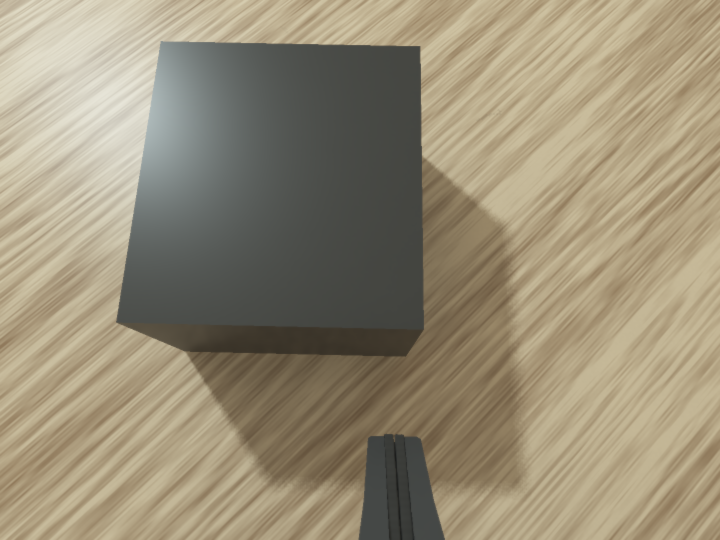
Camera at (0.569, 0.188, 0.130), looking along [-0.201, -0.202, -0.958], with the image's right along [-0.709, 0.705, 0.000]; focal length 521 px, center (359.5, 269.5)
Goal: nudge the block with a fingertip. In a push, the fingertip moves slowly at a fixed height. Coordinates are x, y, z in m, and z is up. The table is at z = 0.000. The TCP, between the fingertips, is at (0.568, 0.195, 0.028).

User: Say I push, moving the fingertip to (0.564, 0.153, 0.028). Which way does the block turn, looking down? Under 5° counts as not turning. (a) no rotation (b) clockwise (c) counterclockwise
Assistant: b
